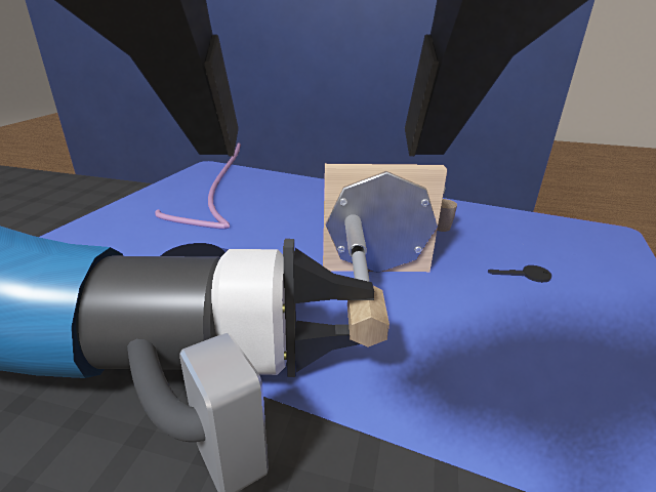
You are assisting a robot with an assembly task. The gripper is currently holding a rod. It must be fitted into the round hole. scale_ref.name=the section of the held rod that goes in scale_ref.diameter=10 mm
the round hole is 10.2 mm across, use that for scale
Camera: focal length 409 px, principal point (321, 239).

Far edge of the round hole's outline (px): (358, 257)
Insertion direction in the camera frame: [-0.01, -0.48, 0.88]
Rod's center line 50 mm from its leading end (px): (365, 302)
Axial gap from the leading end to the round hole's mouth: 7 mm
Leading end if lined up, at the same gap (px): (358, 256)
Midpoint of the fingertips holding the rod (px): (371, 313)
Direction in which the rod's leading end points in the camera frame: [-0.01, -0.54, 0.84]

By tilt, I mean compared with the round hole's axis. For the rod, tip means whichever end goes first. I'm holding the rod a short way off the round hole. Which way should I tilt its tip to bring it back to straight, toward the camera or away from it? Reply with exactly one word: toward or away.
away

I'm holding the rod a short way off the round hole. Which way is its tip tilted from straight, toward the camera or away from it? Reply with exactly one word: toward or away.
toward
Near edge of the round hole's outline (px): (356, 246)
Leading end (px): (358, 256)
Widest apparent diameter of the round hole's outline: 14 px
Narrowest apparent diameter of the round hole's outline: 12 px
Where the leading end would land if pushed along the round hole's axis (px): (357, 251)
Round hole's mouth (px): (357, 251)
